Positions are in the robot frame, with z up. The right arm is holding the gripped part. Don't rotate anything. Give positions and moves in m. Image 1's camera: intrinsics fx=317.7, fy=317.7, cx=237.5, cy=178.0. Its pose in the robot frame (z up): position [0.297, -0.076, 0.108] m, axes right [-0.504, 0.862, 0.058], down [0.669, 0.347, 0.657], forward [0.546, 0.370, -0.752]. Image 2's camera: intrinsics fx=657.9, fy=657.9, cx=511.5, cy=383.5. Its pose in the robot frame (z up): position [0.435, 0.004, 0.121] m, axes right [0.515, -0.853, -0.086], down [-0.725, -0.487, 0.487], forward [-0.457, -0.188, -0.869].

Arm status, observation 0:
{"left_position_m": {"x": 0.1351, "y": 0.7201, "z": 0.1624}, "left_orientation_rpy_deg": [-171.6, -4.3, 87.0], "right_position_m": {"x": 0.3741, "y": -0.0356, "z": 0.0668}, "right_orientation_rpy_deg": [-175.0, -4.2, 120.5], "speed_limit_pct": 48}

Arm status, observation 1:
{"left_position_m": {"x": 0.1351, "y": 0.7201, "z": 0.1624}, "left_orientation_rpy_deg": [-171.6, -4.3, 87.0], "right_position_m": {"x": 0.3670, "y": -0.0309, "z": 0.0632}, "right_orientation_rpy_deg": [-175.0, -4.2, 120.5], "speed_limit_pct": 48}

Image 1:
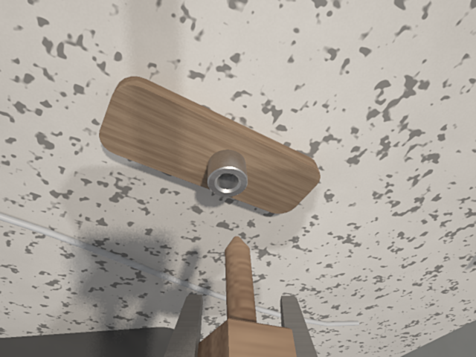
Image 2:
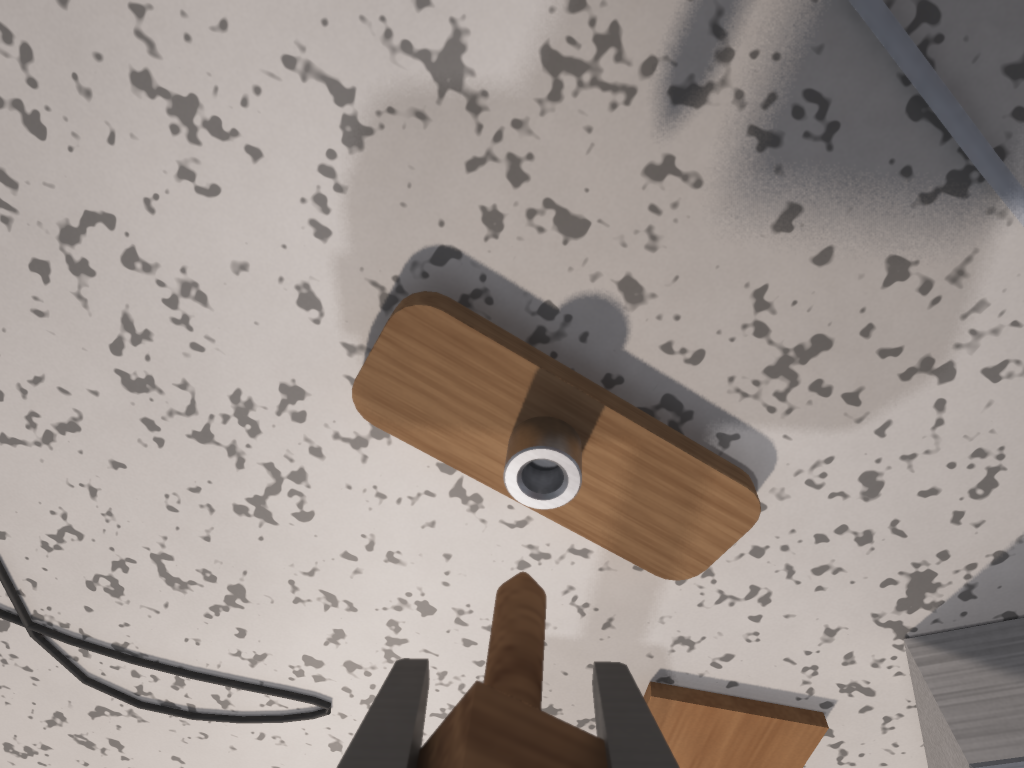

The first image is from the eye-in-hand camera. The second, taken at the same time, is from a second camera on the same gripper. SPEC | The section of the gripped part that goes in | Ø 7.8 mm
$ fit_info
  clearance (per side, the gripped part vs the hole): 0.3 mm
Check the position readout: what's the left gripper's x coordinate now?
0.1351 m
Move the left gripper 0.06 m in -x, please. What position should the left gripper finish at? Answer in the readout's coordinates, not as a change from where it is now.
{"x": 0.0751, "y": 0.7201, "z": 0.1624}
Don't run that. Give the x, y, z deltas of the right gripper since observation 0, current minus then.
{"x": -0.0071, "y": 0.0047, "z": -0.0036}
